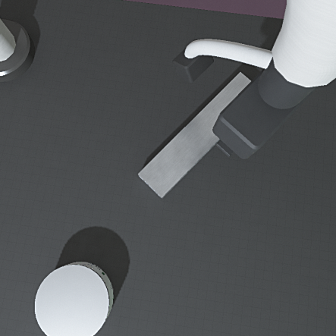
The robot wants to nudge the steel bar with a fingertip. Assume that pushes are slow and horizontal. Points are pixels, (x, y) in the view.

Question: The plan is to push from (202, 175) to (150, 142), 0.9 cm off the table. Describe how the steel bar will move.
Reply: It slides, and turns clockwise by about 35° (seen from above).
